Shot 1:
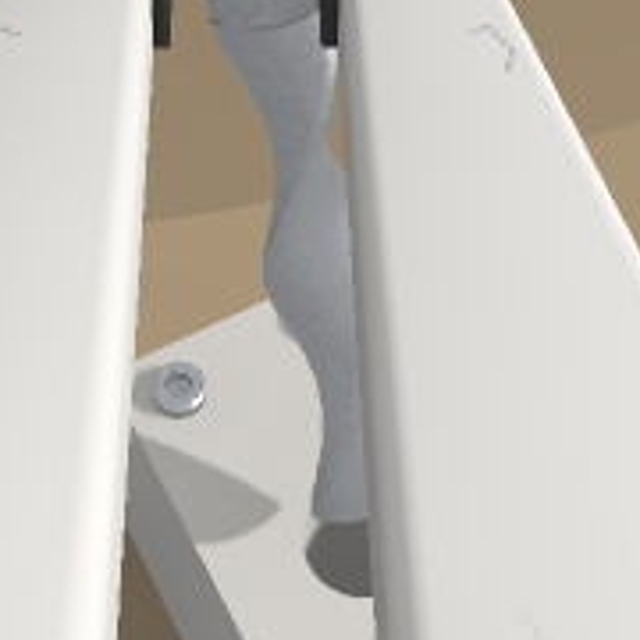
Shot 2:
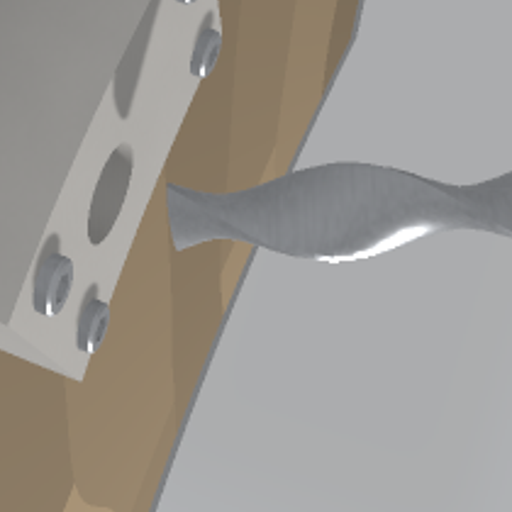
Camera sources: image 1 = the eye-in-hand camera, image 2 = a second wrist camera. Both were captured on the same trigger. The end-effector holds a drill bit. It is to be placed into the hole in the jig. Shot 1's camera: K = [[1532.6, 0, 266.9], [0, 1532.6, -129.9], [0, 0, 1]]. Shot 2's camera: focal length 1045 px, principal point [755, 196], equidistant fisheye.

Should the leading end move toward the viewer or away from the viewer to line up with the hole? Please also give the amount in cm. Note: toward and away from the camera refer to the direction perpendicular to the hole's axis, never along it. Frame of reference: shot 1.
away, 0.01 cm
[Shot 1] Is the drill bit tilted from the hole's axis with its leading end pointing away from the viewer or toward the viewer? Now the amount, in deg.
toward, 18°
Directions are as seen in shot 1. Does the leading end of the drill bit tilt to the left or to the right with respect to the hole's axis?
right
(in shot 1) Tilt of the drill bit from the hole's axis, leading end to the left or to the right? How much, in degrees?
right, 13°
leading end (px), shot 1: [364, 500]
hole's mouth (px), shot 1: [360, 539]
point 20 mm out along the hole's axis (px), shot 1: [371, 419]
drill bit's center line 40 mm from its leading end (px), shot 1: [290, 107]
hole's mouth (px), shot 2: [110, 193]
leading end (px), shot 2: [173, 217]
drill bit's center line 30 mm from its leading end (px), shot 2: [466, 207]
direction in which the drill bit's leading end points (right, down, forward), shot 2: [-0.91, 0.03, -0.41]
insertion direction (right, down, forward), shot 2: [-0.91, -0.32, -0.27]
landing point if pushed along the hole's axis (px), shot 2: [110, 194]
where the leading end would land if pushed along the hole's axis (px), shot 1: [360, 540]
